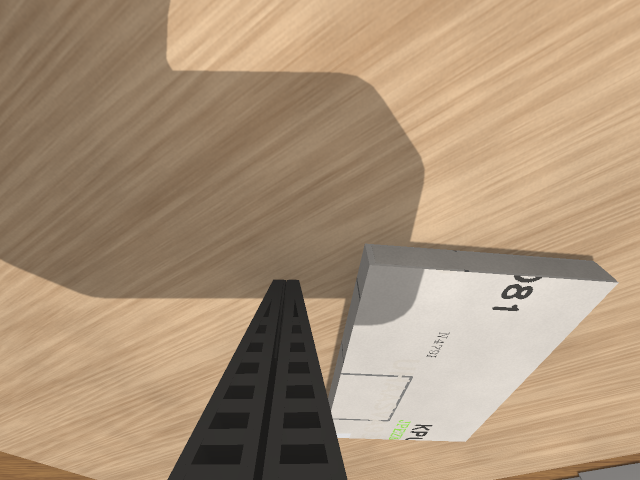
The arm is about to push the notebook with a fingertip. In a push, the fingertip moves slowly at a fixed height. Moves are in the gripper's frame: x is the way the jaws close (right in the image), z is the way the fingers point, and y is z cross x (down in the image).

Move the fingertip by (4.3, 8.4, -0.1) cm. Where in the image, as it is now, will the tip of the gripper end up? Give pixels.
(379, 402)

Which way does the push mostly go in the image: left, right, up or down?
down

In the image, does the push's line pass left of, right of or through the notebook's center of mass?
Left of it

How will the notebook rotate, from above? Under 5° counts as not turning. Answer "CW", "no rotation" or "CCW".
CCW

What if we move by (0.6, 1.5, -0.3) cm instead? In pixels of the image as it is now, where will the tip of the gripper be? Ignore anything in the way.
(303, 323)

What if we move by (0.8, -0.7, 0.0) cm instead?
(309, 273)
